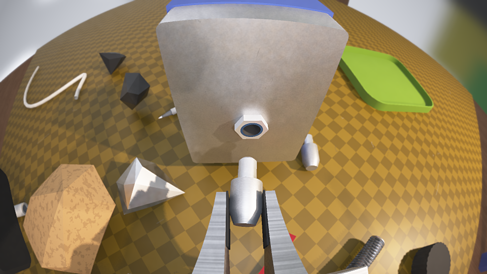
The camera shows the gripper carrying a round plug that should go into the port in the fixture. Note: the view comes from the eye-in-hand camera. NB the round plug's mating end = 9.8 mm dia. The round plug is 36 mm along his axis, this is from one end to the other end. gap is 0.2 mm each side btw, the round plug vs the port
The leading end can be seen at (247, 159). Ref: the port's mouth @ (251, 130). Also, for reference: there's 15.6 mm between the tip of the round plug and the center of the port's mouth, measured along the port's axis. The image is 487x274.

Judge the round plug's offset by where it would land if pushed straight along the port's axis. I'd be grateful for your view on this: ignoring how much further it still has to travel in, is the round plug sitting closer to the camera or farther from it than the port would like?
farther
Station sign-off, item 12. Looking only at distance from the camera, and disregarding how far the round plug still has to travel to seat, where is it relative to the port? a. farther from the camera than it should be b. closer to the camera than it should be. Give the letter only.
a
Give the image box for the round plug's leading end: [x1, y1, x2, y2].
[241, 156, 254, 162]
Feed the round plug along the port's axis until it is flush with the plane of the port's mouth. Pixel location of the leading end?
(246, 136)
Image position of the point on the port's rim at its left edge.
(242, 131)
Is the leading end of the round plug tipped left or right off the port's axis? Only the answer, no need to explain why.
Right
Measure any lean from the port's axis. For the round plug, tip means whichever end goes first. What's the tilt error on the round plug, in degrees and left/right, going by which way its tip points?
6° right
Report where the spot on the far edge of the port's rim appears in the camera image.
(252, 135)
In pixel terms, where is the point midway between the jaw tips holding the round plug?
(245, 196)
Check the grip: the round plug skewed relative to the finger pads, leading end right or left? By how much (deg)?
Right, 5 deg
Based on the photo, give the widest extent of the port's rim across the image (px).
18 px
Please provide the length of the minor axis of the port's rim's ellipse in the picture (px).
11 px
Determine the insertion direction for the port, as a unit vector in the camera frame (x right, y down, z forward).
[-0.05, -0.81, 0.59]
